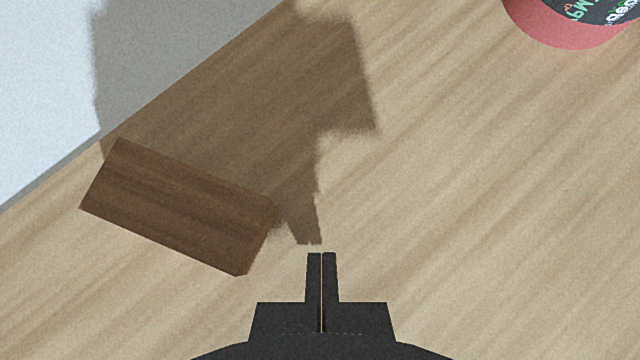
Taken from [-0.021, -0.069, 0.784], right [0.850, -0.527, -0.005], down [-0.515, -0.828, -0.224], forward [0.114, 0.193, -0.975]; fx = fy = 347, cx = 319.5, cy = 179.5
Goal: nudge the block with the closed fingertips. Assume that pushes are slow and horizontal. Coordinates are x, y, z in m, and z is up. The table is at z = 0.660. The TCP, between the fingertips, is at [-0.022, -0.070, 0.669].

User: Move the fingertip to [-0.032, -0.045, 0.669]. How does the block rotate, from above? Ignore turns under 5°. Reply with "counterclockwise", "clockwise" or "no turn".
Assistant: counterclockwise

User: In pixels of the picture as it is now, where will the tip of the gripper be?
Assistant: [255, 214]

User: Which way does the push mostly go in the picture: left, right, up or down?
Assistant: left
